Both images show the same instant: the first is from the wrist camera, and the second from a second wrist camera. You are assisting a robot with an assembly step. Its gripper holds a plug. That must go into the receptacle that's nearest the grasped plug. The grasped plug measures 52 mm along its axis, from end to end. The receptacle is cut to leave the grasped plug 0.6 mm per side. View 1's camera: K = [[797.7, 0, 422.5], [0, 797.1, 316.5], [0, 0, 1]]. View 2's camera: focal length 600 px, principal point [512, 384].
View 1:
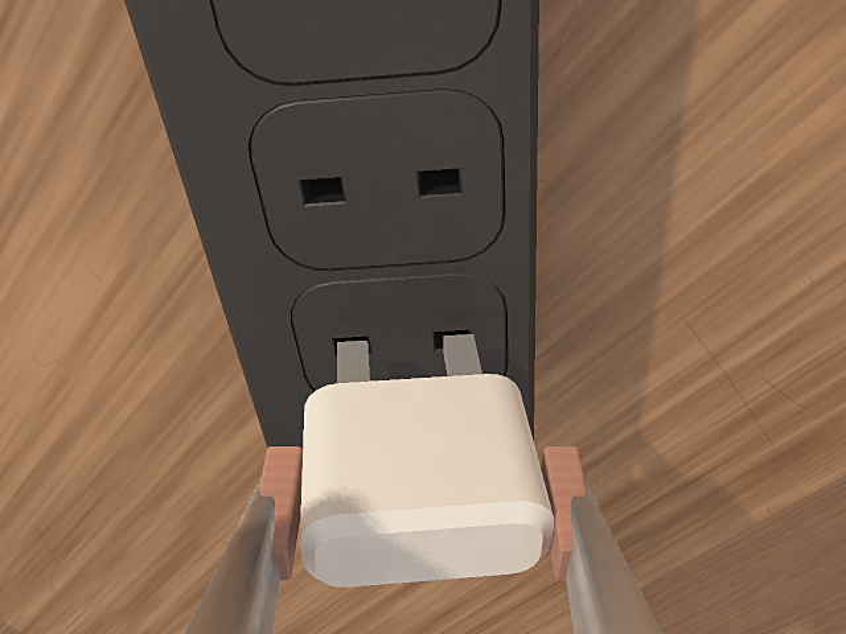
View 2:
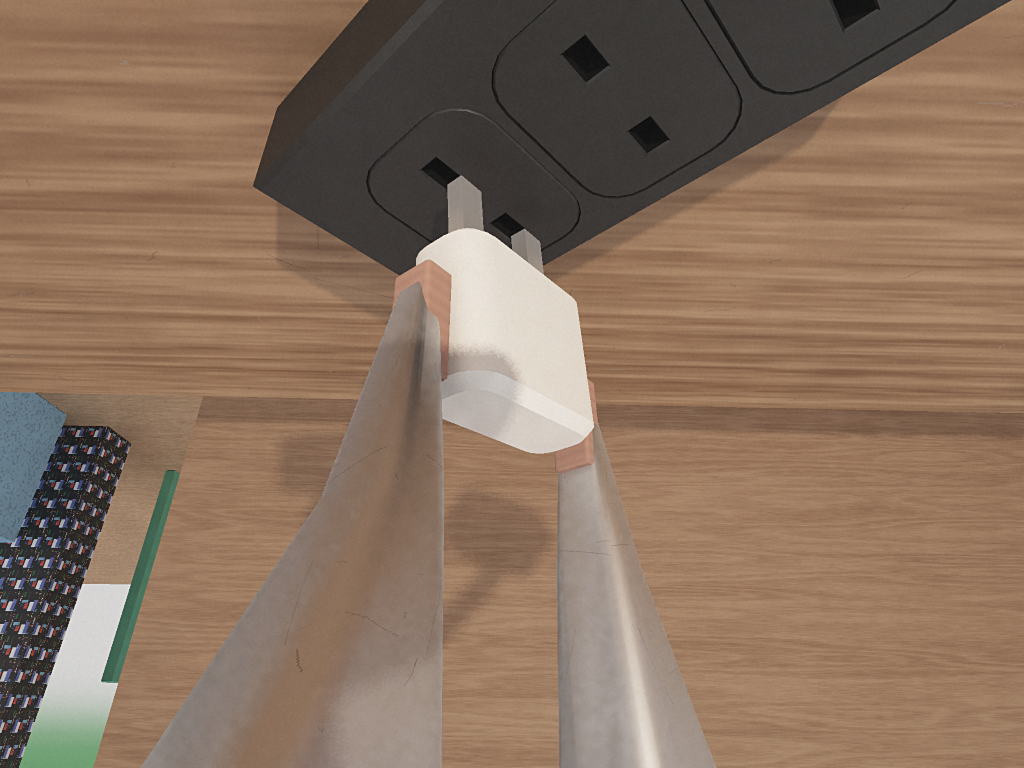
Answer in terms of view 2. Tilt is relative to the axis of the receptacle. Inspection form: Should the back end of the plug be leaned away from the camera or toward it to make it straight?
The back end should be leaned 2.4° toward the camera.
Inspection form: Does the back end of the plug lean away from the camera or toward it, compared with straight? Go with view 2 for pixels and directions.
The back end leans 2.4° away from the camera.
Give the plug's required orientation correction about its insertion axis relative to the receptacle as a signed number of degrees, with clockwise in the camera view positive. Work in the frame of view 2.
-4.7°
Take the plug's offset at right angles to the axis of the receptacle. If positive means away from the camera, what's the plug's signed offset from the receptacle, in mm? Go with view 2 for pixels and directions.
-3 mm
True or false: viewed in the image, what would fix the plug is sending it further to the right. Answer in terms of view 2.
False
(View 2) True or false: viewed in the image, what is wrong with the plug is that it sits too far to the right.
True
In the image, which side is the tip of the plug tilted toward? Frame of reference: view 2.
Left
